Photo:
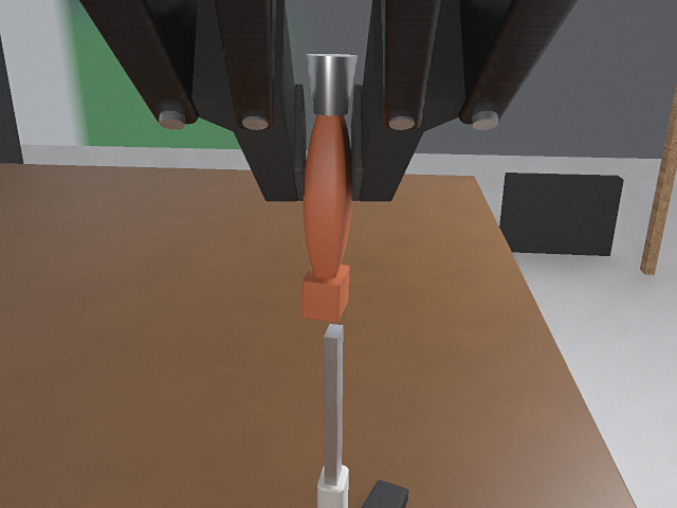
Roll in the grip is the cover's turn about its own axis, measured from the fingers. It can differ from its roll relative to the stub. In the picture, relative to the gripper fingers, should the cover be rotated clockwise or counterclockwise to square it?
It should be rotated counterclockwise.

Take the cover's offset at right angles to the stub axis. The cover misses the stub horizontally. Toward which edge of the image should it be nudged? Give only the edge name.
right

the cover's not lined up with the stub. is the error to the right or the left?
to the left

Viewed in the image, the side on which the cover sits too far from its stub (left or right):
Left
